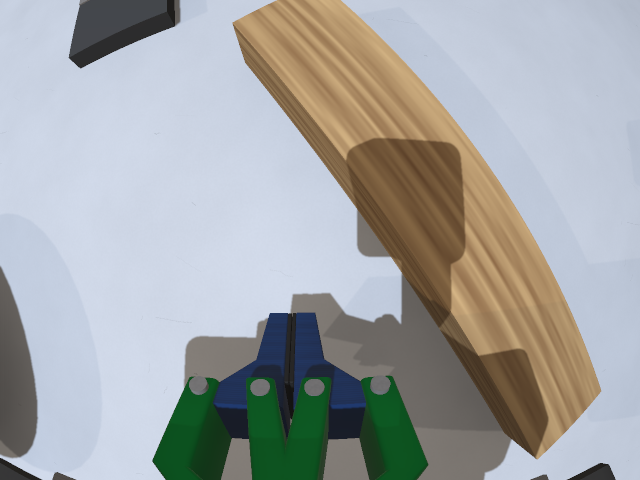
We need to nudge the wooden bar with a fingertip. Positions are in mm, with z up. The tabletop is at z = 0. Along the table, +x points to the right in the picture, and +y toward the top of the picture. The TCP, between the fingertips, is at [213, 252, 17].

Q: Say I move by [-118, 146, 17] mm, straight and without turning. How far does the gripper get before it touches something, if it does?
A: All the way

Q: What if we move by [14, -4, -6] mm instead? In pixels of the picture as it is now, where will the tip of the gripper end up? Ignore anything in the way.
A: [336, 344]

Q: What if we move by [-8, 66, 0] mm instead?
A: [273, 134]

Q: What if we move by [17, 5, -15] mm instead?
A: [343, 313]
